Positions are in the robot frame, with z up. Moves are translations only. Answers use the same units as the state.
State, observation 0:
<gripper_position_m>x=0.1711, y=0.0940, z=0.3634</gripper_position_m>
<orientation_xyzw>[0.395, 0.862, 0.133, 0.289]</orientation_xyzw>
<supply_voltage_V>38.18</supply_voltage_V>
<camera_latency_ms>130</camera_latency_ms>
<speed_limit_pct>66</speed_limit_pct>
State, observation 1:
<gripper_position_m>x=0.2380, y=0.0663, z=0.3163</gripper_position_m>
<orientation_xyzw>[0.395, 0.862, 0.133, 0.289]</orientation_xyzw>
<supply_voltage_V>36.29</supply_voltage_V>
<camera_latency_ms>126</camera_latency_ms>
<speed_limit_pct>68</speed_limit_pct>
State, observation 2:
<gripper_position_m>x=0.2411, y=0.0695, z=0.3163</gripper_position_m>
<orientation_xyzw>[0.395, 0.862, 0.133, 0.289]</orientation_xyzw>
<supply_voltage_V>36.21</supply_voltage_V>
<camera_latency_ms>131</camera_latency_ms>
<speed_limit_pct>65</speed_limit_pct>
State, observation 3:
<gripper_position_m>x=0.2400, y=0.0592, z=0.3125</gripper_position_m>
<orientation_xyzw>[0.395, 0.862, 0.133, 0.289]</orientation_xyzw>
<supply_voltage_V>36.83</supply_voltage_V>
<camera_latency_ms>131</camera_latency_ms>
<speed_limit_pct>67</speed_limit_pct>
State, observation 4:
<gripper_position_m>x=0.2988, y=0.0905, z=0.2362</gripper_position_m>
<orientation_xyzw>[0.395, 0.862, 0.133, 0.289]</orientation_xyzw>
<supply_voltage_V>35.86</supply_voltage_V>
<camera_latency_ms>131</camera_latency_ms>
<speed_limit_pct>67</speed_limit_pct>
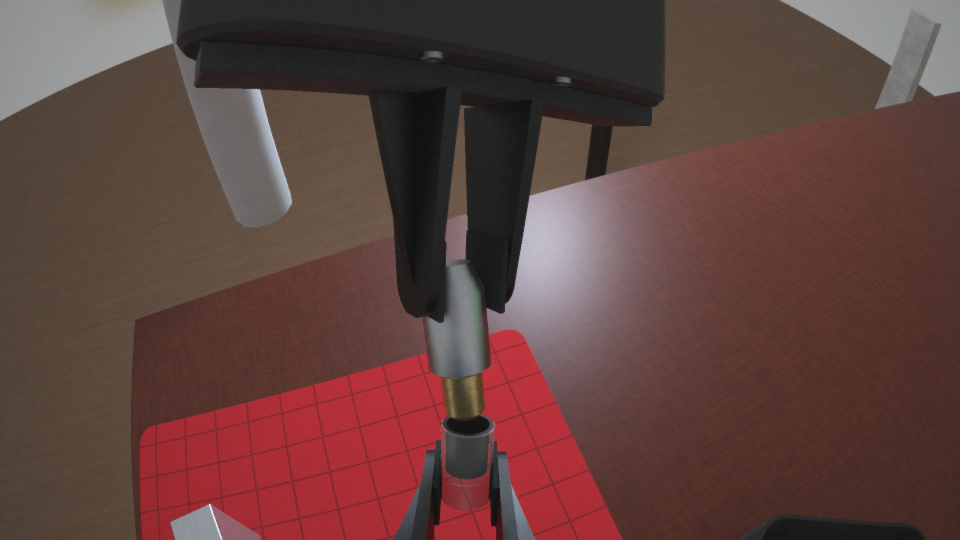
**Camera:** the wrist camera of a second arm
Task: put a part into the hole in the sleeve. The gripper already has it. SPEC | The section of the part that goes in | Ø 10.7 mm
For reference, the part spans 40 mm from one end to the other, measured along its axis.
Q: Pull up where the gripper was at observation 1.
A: x=0.2380, y=0.0663, z=0.3163
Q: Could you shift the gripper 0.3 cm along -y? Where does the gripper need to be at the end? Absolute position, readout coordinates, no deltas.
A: x=0.2988, y=0.0875, z=0.2362
